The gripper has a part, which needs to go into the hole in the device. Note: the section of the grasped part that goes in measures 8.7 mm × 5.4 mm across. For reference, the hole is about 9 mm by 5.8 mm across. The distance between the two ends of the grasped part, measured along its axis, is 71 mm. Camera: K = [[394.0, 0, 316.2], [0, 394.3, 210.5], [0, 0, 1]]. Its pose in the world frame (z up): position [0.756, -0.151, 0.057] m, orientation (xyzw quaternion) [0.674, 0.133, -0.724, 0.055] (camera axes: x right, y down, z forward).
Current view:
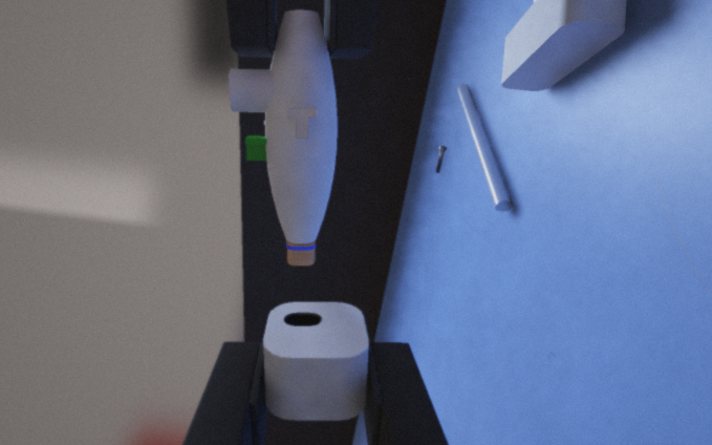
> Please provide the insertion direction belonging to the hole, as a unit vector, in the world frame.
[0.00, -1.00, -0.10]
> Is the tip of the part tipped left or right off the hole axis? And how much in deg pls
Left, 0.4 degrees
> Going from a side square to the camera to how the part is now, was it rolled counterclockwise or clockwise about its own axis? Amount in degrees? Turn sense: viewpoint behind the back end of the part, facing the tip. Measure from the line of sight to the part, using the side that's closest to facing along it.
Counterclockwise, 1.5 degrees
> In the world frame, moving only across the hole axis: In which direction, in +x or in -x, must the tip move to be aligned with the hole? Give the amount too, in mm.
+x, 26 mm
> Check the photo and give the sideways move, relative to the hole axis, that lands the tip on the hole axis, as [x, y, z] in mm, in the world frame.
[26.0, 0.4, -3.7]
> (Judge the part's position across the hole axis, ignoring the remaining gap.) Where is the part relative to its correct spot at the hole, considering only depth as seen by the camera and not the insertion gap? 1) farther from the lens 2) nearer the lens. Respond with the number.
1
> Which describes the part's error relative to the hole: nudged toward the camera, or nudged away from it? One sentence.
It's nudged away from the camera.
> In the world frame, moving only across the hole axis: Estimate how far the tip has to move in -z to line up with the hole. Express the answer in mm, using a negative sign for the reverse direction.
4
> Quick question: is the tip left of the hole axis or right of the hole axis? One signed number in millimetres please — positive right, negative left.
0
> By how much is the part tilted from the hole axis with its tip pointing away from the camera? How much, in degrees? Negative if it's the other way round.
0.6
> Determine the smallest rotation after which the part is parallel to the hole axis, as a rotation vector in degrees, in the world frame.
[1, 0, 1]
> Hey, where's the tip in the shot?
(301, 262)
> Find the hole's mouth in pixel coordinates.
(302, 319)
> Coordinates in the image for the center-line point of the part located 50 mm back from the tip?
(301, 96)
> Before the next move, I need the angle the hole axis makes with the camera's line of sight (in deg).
59.5 degrees
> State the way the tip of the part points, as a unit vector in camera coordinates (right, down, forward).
[-0.01, 0.96, 0.27]
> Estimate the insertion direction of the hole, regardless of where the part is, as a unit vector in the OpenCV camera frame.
[0.00, 0.97, 0.26]
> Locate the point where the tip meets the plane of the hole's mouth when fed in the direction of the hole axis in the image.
(301, 275)
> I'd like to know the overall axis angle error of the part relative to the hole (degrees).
0.8 degrees
